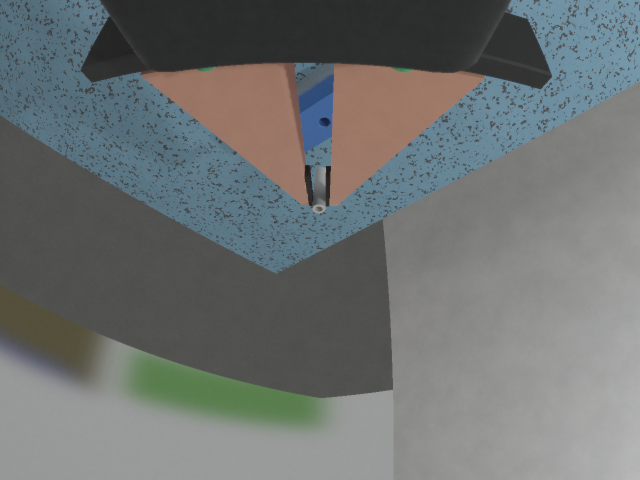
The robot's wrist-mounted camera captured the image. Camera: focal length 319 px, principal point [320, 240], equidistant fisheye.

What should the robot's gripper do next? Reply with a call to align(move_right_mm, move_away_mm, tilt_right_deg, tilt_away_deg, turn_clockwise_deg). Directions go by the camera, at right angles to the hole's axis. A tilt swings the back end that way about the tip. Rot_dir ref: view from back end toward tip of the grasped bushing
align(0.0, -0.1, 0, 0, 0)
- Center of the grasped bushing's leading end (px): [321, 171]
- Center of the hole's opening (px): [324, 122]
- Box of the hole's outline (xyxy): [318, 118, 330, 127]
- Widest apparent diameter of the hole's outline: 11 px
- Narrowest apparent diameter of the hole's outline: 9 px
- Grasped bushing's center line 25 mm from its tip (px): [319, 203]
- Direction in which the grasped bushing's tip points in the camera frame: [0.05, -0.81, 0.59]
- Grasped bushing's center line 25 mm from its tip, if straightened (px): [319, 203]
